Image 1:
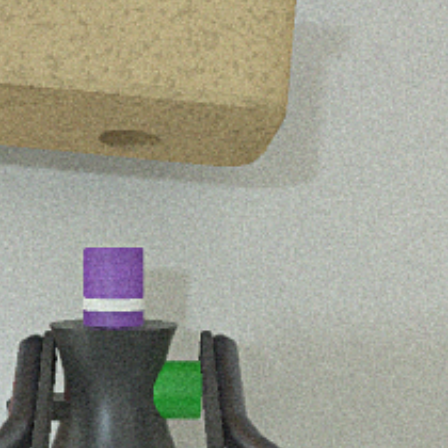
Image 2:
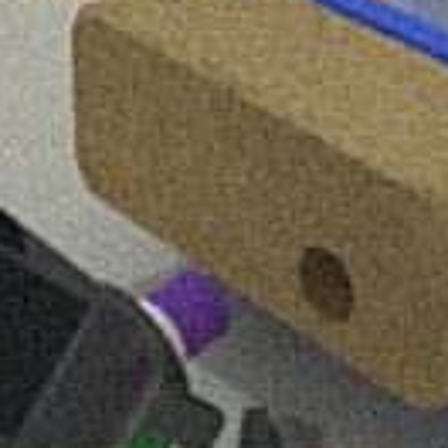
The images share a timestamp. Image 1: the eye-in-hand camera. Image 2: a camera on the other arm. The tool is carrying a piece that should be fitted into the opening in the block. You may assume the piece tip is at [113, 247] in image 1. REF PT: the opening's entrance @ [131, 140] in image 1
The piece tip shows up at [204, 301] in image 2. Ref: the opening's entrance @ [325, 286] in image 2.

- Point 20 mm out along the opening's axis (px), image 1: [119, 260]
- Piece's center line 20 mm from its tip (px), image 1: [113, 371]
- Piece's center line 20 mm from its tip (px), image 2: [85, 386]
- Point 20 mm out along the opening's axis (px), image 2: [202, 337]
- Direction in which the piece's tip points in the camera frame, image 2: [0.77, -0.55, 0.33]
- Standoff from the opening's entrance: 18.8 mm
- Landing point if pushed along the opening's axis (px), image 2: [321, 253]
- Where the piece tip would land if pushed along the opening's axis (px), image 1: [124, 131]

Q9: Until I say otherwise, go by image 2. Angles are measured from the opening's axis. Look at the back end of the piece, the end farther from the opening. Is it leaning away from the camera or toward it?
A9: Away

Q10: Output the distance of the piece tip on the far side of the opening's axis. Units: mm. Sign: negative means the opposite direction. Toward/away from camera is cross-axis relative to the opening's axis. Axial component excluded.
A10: -1.9

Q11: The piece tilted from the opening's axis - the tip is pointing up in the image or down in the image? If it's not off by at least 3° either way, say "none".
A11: Up

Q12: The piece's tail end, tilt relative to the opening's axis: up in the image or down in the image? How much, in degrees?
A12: 11.8° down

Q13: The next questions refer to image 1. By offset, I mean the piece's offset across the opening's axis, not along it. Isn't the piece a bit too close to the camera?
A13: Yes
